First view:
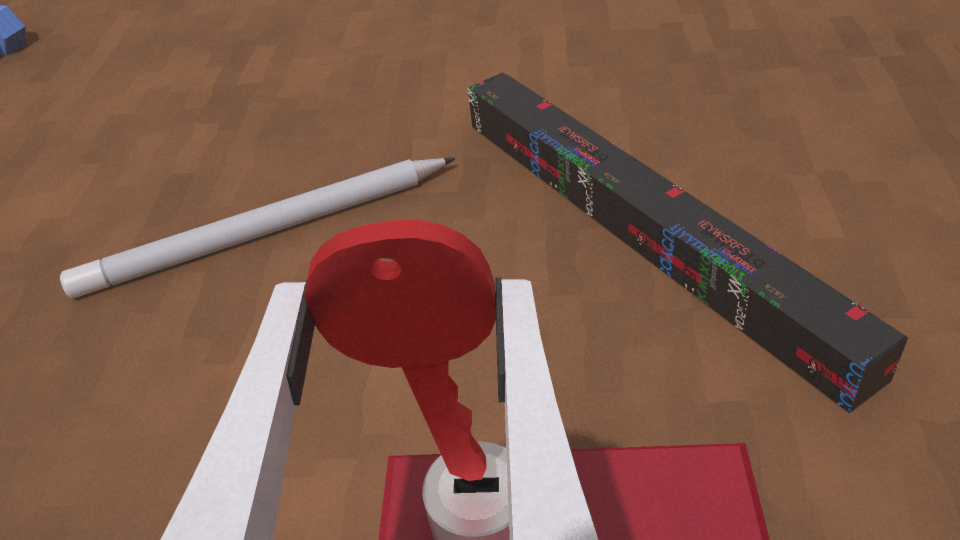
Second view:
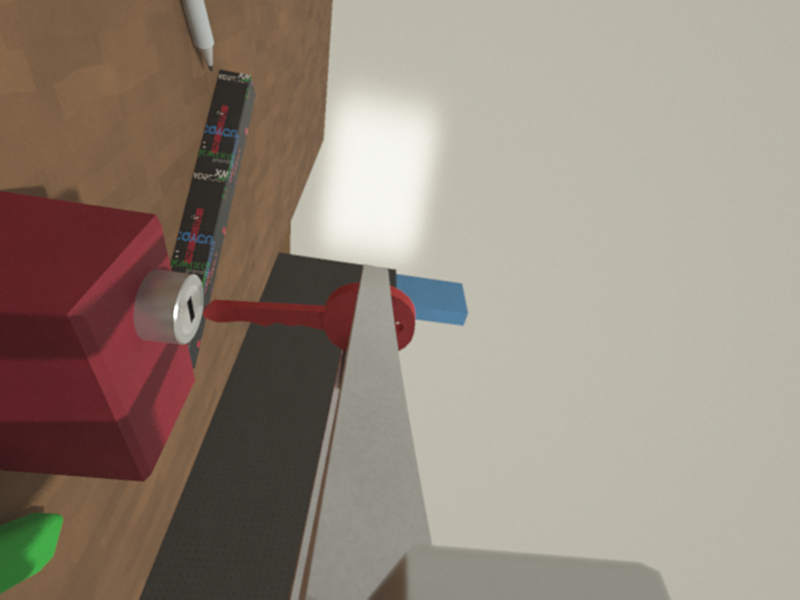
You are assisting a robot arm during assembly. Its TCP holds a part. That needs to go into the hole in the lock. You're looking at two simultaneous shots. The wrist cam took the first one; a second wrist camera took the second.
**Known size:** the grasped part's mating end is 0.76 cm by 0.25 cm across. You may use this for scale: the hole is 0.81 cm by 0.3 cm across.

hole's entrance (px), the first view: [476, 485]
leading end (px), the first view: [475, 473]
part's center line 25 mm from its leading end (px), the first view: [439, 388]
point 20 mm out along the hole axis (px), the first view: [464, 417]
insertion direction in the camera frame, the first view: [0.09, 0.72, 0.68]
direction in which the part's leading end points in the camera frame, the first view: [0.21, 0.69, 0.69]
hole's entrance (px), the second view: [190, 309]
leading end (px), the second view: [205, 311]
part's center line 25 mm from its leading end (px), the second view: [295, 317]
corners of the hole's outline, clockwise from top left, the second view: [190, 295], [194, 316], [190, 323], [186, 302]
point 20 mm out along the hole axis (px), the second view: [264, 319]
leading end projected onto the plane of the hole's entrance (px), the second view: [190, 310]
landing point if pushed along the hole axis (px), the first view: [477, 485]
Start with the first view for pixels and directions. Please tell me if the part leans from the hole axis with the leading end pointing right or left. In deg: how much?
7.2 degrees right
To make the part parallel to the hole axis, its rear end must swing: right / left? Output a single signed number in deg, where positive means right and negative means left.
7.2
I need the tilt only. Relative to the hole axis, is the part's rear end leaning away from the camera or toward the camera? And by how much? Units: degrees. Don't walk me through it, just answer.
0.3 degrees toward
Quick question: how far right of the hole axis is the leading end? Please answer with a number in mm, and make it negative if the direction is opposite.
0.1
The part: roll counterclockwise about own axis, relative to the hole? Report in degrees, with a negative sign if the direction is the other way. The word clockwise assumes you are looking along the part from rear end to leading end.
1.7
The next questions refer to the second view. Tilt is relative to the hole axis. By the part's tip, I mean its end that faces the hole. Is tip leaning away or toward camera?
away
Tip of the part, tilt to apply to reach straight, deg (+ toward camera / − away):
6.1°
